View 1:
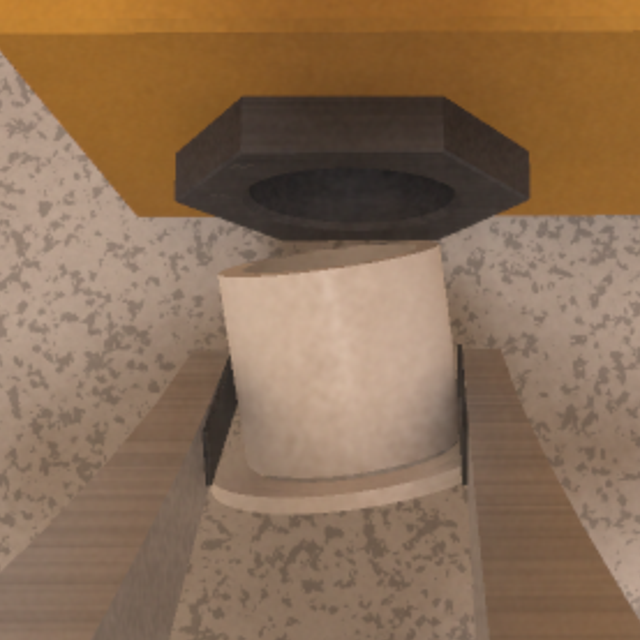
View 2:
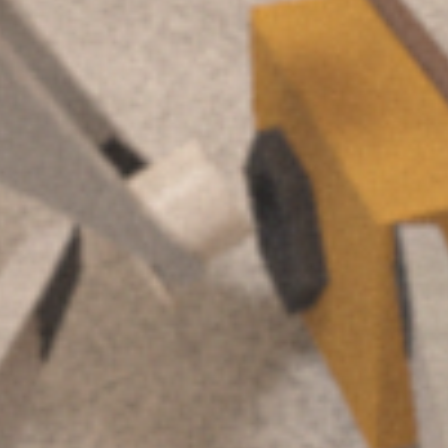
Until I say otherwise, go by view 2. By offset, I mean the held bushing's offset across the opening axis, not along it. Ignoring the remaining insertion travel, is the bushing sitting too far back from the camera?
No.
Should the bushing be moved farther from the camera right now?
Yes
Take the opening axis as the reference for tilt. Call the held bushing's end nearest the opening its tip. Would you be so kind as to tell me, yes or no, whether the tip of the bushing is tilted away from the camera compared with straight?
No
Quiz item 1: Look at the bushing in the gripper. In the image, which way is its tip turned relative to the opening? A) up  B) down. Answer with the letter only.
A
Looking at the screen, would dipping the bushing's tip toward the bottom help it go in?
Yes
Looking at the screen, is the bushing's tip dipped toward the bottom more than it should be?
No
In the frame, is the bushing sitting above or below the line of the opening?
Above
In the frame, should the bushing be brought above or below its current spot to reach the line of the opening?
Below
